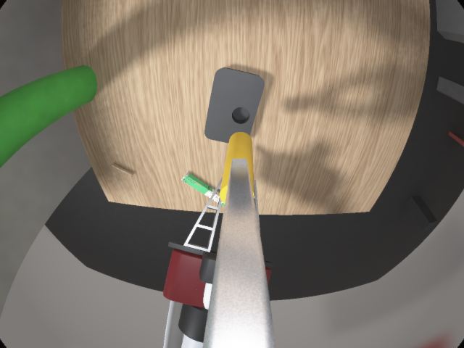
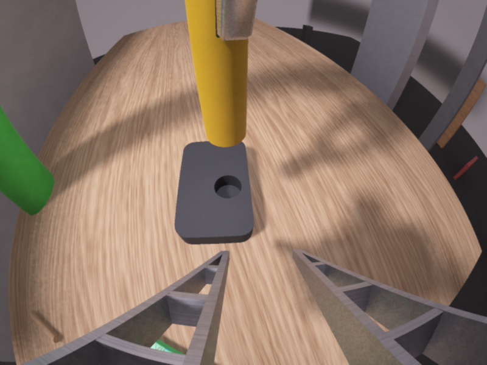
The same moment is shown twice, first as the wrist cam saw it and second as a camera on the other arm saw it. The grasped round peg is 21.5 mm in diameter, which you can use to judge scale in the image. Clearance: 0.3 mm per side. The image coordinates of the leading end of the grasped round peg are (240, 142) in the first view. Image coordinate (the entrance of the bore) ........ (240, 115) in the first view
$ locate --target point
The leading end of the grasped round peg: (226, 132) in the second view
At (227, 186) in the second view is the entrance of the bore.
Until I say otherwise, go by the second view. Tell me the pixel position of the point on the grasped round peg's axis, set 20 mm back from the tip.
(223, 101)

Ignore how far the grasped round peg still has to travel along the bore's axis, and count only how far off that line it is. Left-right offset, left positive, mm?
-1 mm

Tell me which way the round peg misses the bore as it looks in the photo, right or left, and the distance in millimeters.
Right, 1 millimeter

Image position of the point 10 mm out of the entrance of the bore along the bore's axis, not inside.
(227, 179)

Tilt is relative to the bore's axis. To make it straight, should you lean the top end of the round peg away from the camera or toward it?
away

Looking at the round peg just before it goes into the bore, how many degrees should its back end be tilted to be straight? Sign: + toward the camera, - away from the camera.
-2°

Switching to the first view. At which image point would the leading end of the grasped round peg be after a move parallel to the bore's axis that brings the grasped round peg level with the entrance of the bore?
(240, 120)

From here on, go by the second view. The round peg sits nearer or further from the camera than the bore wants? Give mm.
Nearer, 6 mm.

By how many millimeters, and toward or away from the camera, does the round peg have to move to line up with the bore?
6 mm away from the camera.

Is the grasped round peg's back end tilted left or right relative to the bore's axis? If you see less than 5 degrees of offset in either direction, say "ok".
ok

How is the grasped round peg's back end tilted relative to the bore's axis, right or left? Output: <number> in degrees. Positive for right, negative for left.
-1

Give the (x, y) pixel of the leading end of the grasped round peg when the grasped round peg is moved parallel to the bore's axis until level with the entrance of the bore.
(229, 192)

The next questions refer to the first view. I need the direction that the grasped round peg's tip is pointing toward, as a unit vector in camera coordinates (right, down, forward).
[0.07, -0.62, 0.78]

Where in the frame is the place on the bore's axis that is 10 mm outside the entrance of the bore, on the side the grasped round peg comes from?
(240, 118)

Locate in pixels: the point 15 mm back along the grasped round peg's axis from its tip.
(240, 150)
